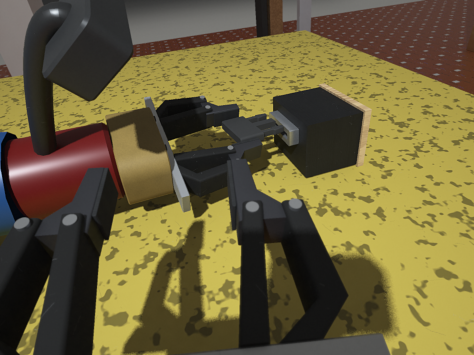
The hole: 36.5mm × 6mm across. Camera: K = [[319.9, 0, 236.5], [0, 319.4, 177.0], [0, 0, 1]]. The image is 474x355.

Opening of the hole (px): [278, 128]
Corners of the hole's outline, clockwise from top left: [270, 118], [287, 133], [287, 139], [271, 123]
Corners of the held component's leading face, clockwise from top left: [264, 113], [283, 126], [283, 131], [264, 118]
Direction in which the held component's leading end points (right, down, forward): [0.89, -0.29, 0.34]
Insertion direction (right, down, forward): [0.95, -0.25, 0.20]
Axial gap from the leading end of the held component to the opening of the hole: 4 mm
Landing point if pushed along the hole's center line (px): [277, 121]

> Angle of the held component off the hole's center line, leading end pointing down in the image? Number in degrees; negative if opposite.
-1.8

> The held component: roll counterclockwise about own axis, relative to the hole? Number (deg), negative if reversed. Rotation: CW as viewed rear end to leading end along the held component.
-1.5

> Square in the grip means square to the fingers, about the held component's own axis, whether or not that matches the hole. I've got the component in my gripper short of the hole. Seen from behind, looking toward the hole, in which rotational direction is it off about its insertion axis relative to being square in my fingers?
Counter-clockwise

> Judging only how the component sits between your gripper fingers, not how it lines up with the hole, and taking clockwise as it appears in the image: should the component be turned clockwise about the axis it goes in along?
Yes

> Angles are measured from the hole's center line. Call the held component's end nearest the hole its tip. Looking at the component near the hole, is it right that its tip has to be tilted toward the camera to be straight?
Yes

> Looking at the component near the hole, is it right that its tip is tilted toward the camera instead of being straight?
No

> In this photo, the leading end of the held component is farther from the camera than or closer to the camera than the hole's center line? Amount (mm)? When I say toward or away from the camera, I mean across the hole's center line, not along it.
Can't tell exactly from this view: somewhere between 6 mm closer and 5 mm farther. A closer look or another angle would help.
